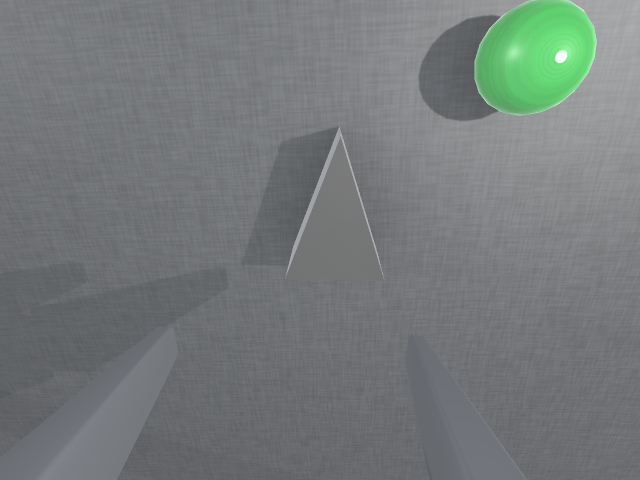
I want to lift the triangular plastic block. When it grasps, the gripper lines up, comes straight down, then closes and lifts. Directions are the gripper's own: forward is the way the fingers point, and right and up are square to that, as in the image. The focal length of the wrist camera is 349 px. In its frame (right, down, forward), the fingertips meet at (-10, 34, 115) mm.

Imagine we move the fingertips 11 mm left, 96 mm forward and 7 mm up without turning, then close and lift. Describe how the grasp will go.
A finger hits the triangular plastic block on the way in.

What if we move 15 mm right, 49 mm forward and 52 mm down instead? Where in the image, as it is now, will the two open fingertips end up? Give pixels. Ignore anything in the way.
(258, 357) and (405, 363)
